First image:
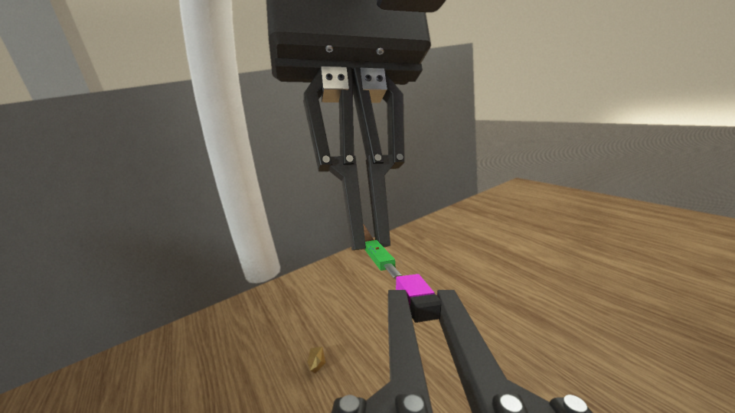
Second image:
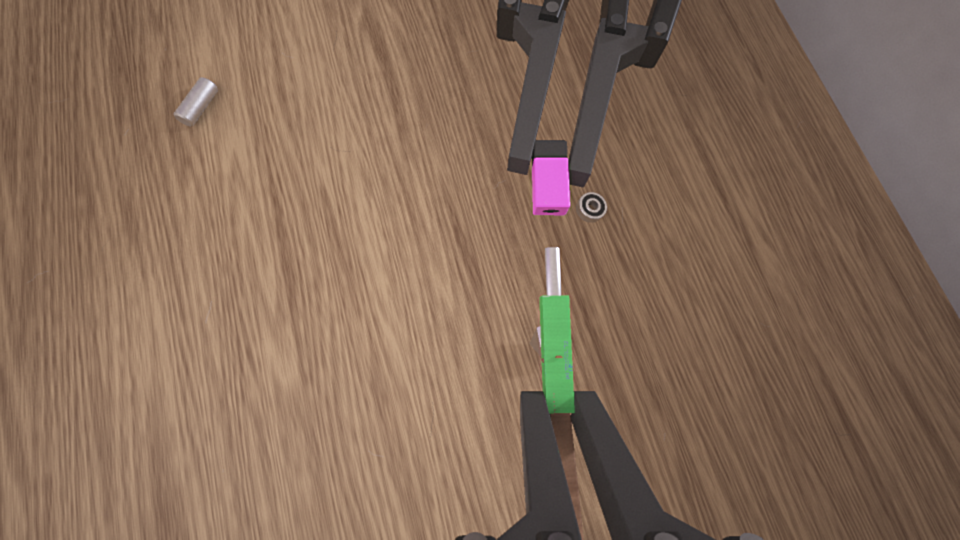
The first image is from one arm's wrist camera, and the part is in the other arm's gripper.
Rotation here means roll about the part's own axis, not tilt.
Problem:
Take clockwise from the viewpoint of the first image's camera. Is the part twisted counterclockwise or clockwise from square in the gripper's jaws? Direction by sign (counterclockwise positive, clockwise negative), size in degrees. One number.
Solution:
4
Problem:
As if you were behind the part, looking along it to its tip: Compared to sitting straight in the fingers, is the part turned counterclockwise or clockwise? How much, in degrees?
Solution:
4 deg clockwise
